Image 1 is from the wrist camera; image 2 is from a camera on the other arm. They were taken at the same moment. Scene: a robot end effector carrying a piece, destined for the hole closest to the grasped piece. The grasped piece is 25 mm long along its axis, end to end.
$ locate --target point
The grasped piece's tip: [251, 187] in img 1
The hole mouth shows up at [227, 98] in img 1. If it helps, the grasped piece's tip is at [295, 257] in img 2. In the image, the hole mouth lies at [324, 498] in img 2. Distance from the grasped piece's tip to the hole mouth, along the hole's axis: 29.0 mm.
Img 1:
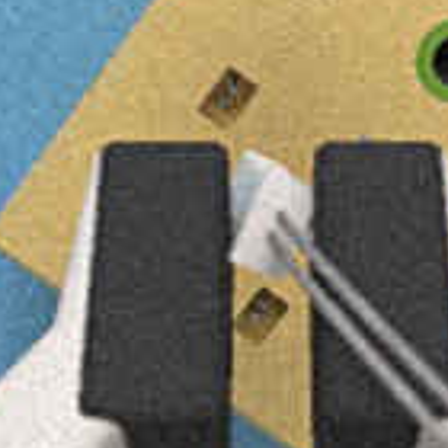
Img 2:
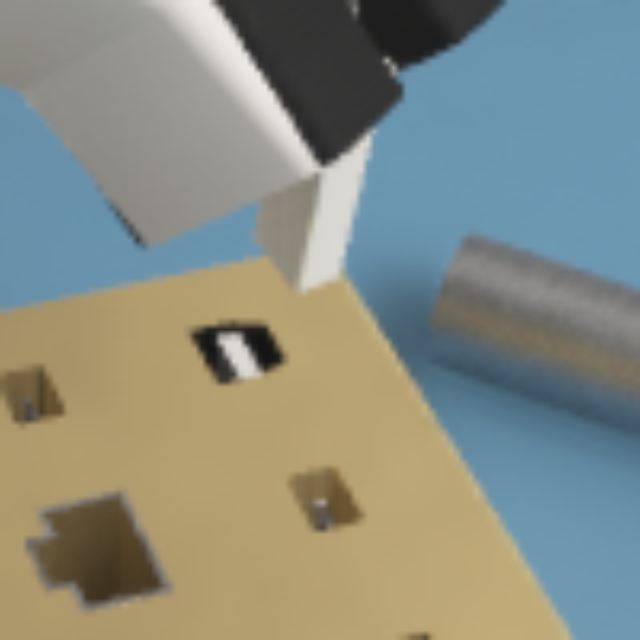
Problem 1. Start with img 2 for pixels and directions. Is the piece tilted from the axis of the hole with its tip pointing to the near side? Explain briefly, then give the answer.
If it were straight, the piece would be seen about 52° from end-on
It's seen about 42° from end-on
Its back end leans 52 - 42 = 10° to the near side, so its tip points to the far side
Answer: No

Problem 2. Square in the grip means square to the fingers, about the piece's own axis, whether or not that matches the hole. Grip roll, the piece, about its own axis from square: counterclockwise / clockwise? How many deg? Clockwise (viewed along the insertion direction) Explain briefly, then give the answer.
Across its tip, its midline runs from [272, 266] to [317, 248]
Square in the fingers, that would run from [280, 273] to [310, 242]
So it's rolled about 24° clockwise
Answer: Clockwise, 24°

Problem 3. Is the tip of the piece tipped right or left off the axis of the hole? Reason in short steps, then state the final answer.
Tip at [295, 257]
10 mm back along its center line: [312, 176]
If it were straight, that would be at [301, 160]
The difference has a component of 12.6 px right
At about 12.5 px/mm, that's 12.6 / 12.5 = 1.0 mm
Its back end leans asin(1.0 / 10) = 6° that way, so its tip points left
Answer: Left

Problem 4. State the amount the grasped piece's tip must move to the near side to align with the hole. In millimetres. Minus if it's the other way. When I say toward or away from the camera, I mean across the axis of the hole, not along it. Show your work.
Img 2: tip at [295, 257], hole at [324, 498]
Img 1: tip at [251, 187], hole at [227, 98]
Let g be the gap along the axis, d the offset away from img 2's camera, and s the offset to the right in img 2
s ≈ -4.2 mm
In img 2 it looks 19.5 mm out along the axis: 0.72 g + 0.69 d + 0.01 s = 19.5
In img 1 it looks 4.2 mm across the axis (right is positive): -0.78 d - 0.63 s = 4.2
Solving: g = 29.1 mm, d = -2.0 mm
Answer: -2.0

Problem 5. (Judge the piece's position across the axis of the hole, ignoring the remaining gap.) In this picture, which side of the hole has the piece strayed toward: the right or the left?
It has strayed toward the left.

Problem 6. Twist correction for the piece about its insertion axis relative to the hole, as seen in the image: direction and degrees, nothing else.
clockwise 12°

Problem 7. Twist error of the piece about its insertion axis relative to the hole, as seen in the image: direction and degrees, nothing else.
counterclockwise 12°

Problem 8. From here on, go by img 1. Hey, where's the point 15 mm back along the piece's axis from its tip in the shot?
[265, 208]

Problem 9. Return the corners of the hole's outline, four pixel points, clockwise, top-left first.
[229, 65], [260, 87], [226, 132], [195, 110]

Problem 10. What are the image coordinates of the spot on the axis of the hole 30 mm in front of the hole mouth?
[215, 165]

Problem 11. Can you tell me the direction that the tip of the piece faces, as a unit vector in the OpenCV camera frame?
[-0.10, -0.01, 0.99]

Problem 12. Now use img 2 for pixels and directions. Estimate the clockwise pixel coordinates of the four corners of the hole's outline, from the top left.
[284, 477], [334, 465], [365, 520], [314, 532]

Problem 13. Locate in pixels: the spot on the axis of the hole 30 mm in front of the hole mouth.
[347, 236]

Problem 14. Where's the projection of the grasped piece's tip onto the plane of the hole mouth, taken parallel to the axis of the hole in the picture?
[277, 510]

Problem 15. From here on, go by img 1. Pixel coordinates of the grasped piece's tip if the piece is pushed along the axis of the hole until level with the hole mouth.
[257, 118]
